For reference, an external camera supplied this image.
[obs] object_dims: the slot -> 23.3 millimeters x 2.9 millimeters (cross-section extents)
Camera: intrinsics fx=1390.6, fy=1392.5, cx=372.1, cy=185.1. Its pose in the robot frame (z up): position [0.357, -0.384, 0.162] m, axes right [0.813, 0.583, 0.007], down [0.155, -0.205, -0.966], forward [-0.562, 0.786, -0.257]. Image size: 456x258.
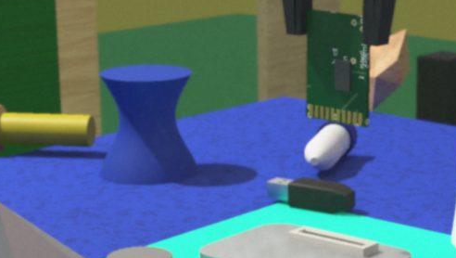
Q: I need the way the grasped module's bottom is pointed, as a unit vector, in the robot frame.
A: [-0.01, -0.01, -1.00]

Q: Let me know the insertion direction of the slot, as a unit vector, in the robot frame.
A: [0.00, 0.00, -1.00]

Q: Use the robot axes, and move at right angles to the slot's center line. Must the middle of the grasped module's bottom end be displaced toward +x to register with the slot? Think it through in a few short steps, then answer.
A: Move to the right ≈ -1.2 mm, along [0.80, 0.60, 0.00]
Move away from the viewer ≈ -0.2 mm, along [-0.60, 0.80, 0.00]
x: -1.2 × 0.8 + -0.2 × -0.6 = -0.8 mm
Answer: No
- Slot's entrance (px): (332, 237)
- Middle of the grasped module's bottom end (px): (337, 121)
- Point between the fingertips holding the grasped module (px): (336, 39)
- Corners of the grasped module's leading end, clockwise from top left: (306, 117), (309, 116), (368, 126), (365, 127)
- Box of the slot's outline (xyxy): [299, 229, 367, 245]
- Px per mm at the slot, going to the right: 3.4
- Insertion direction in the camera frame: [-0.01, 0.97, 0.26]
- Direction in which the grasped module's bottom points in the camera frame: [-0.02, 0.97, 0.26]
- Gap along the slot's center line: 35.0 mm
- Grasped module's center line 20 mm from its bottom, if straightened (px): (337, 53)
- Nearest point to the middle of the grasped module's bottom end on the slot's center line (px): (332, 122)
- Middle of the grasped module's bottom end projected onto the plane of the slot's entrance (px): (336, 236)
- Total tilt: 1 deg
